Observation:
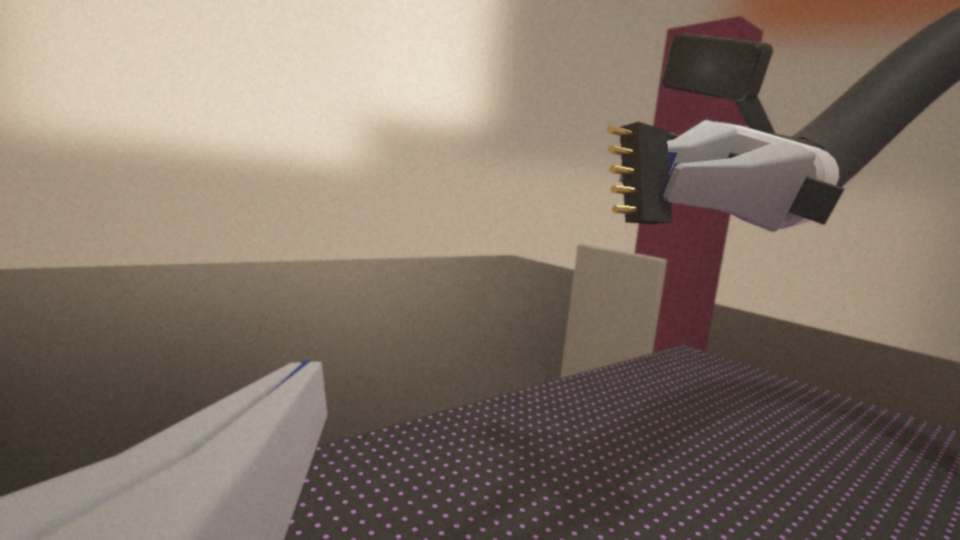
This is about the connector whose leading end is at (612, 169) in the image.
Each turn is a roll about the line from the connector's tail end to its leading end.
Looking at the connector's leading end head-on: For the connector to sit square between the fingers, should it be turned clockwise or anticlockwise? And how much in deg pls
clockwise, 30 deg
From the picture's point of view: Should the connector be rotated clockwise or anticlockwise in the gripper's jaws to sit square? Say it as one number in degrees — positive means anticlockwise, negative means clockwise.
-30
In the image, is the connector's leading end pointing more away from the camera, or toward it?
toward
